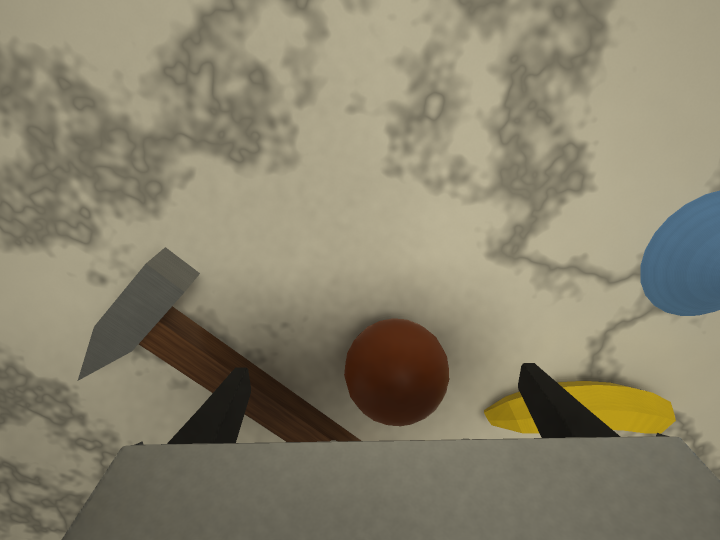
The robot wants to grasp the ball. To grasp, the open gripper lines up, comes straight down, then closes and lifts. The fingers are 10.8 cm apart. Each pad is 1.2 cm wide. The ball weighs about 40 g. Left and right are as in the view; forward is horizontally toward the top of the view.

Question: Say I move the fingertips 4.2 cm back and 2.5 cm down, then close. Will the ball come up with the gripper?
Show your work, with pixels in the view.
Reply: Open fingertips: (271, 413) and (488, 409)
Their height above the table: 2.9 cm
Way in: clear.
The fingers overlap it by 1.6 cm from their tips.
They meet a corner or a slope.
That's too steep for friction to hold.
Answer: No.

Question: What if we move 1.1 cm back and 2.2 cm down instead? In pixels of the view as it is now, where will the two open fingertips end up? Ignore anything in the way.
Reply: (263, 367) and (498, 363)

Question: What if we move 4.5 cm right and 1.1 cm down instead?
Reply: (361, 362) and (615, 358)

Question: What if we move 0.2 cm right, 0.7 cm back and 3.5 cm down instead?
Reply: (272, 342) and (495, 339)

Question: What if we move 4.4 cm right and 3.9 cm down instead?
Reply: (358, 325) and (578, 322)

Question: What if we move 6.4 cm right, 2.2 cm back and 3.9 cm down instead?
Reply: (397, 363) and (608, 359)

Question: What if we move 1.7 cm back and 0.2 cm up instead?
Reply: (253, 415) and (514, 411)

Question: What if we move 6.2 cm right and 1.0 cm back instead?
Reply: (402, 396) and (665, 392)

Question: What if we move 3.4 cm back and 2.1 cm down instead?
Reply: (267, 408) and (492, 405)
